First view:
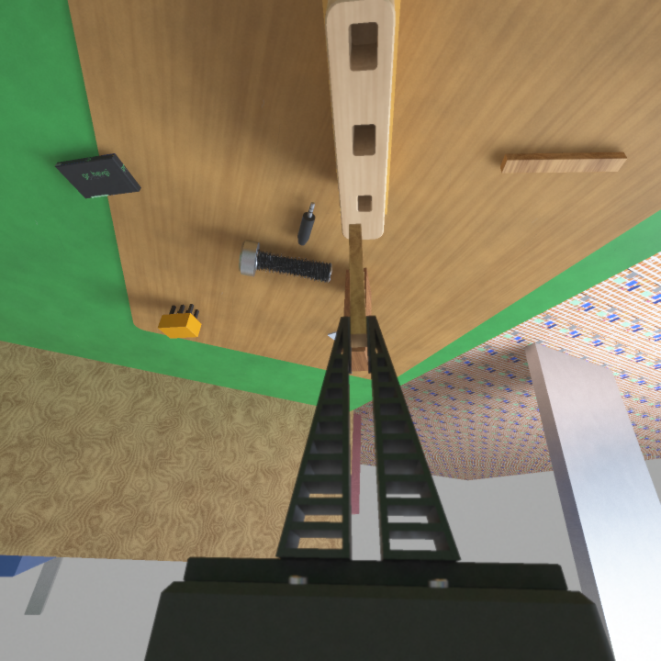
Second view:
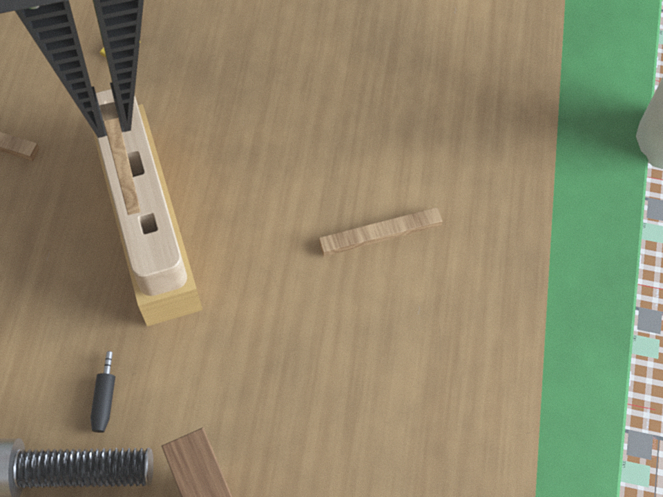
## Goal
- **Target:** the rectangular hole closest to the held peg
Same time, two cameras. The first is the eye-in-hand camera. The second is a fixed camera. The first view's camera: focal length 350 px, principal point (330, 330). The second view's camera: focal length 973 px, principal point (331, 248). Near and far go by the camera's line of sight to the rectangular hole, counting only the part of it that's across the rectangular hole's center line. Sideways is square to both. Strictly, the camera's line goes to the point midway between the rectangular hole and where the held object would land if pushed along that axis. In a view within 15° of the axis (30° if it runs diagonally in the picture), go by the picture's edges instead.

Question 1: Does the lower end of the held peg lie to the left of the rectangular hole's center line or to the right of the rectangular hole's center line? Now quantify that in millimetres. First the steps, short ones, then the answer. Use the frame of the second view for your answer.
Tip at (132, 206), rectangular hole at (148, 223)
Gap along the axis ≈ 21.9 mm
Pushed straight in, it lands at (139, 225)
Its miss has a component of 8.9 px left
Scale that way ≈ 1.92 px/mm
Offset = 8.9 / 1.92 = 4.6 mm
Final answer: Left, 4.6 mm
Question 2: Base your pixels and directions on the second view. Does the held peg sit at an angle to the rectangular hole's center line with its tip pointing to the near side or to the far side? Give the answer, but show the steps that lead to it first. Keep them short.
Tip at (132, 206)
50 mm back along its center line: (116, 144)
If it were straight, that would be at (113, 155)
The difference has a component of 10.2 px to the far side
At about 1.83 px/mm, that's 10.2 / 1.83 = 5.6 mm
Its back end leans asin(5.6 / 50) = 6° that way, so its tip points to the near side
Final answer: Near side
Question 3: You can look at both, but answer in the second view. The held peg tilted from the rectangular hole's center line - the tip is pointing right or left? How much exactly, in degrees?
Left, 4°
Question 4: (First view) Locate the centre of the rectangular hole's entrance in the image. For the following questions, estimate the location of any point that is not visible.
(364, 203)
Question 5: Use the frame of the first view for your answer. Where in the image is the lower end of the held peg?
(355, 231)
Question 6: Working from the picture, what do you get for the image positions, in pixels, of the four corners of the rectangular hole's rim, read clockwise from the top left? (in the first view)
(357, 195), (371, 195), (371, 211), (357, 211)
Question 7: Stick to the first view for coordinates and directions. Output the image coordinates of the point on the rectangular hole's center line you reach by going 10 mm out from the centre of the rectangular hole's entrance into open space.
(364, 216)
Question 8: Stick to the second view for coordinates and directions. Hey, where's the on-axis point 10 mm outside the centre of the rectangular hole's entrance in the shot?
(145, 214)
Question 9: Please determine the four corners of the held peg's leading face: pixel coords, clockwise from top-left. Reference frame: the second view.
(123, 200), (136, 197), (141, 212), (127, 215)
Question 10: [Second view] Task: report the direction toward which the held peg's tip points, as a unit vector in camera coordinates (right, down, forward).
[-0.03, 0.54, 0.84]
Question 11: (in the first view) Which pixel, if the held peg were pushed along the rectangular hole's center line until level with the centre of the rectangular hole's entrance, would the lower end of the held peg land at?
(356, 203)
